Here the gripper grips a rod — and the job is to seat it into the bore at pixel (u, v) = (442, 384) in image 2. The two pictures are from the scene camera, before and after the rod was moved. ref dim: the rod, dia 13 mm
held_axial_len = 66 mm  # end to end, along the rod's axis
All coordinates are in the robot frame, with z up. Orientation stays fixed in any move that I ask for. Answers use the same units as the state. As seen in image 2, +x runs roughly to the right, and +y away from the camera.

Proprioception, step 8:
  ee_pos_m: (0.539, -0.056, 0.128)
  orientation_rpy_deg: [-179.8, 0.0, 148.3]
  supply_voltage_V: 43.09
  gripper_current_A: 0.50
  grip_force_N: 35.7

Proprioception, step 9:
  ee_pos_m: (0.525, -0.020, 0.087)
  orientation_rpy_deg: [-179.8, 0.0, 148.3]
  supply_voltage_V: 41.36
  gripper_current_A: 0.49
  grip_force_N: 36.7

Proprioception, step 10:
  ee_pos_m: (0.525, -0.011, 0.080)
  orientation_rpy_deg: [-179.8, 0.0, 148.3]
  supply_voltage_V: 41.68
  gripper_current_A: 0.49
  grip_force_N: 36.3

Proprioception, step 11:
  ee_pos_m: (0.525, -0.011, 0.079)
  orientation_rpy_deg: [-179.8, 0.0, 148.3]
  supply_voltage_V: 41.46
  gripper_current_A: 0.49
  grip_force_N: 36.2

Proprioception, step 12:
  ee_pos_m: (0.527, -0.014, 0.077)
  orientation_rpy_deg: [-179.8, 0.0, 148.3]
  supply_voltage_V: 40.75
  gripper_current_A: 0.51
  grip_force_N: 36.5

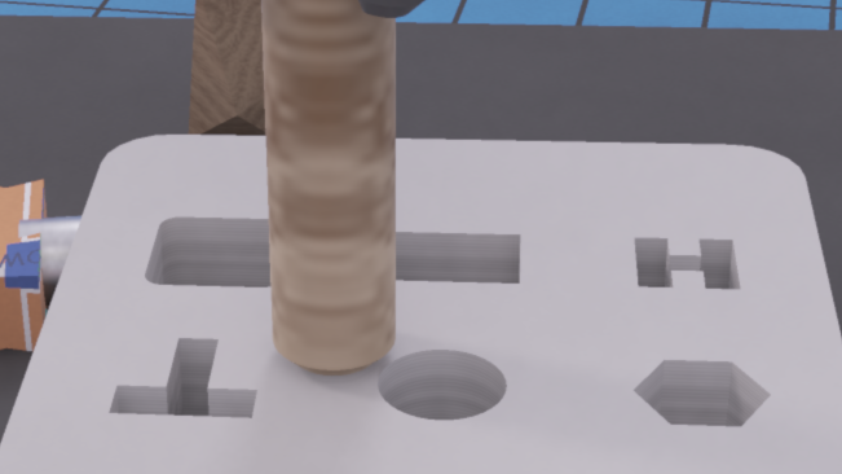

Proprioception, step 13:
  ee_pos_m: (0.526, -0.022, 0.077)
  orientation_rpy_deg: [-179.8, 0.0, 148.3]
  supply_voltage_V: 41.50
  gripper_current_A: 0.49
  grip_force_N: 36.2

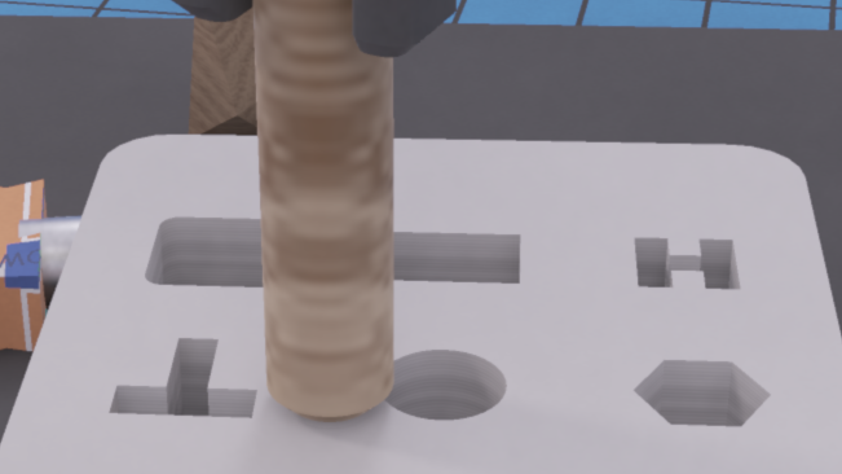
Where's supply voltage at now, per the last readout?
41.50 V

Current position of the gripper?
(0.526, -0.022, 0.077)

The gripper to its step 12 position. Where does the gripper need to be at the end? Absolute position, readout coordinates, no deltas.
(0.527, -0.014, 0.077)

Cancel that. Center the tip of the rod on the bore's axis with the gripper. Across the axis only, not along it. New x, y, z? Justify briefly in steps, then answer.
Now at (0.526, -0.022, 0.077)
Move by (0.012, 0.002, 0.000)
x: 0.526 + 0.012 = 0.538
y: -0.022 + 0.002 = -0.020
z: 0.077 + 0.000 = 0.077
So: (0.538, -0.020, 0.077)
